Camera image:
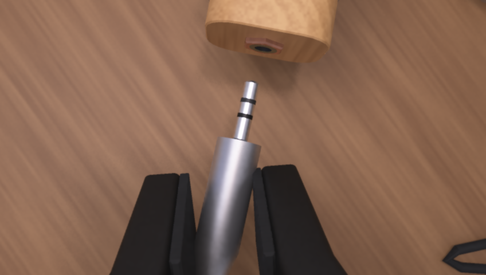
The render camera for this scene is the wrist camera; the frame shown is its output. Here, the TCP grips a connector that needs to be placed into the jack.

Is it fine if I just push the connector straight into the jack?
Not yet. Swing the connector's back end 2.2 degrees right, pivoting on its tip. Move the connector 1.1 mm right. Then slide it straight in.
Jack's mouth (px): [263, 48]
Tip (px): [252, 81]
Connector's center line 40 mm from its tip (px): [214, 256]
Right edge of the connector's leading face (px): [257, 82]
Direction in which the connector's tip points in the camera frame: [0.21, -0.97, 0.07]
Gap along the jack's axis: 8.0 mm
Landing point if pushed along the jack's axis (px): [258, 47]
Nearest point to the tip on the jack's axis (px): [257, 82]
